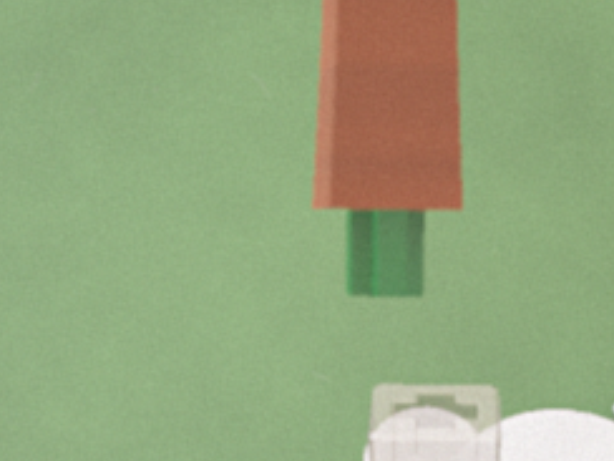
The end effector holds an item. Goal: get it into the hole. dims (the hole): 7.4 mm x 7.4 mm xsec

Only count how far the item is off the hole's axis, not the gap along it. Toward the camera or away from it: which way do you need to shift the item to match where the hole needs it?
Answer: Toward

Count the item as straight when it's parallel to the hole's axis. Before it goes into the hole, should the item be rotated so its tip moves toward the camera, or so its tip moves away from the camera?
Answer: It should be rotated so its tip moves away from the camera.

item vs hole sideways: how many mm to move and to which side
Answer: 5 mm, right
